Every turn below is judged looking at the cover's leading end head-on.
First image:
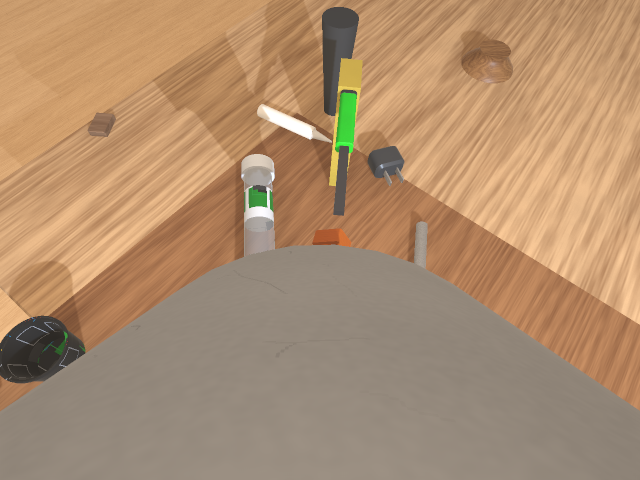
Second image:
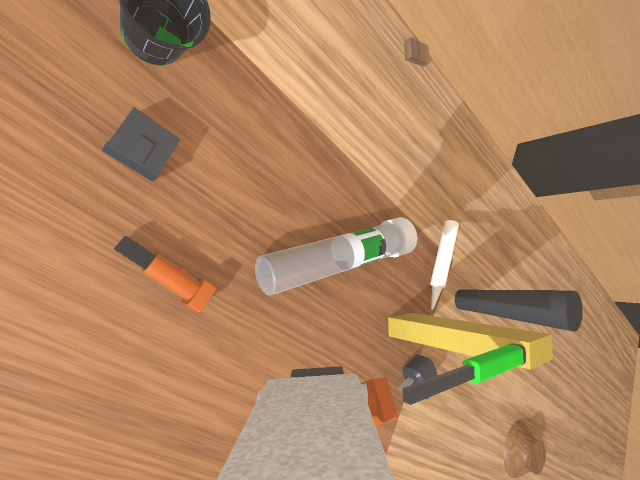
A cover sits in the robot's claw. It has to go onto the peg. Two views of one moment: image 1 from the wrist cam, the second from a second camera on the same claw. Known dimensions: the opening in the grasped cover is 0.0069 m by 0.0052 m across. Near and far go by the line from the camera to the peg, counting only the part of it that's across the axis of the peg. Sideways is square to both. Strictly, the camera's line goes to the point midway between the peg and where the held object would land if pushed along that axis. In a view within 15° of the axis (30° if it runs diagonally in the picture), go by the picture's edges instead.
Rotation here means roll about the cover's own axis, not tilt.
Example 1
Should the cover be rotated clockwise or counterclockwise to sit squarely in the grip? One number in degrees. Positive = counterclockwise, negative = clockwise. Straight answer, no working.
30
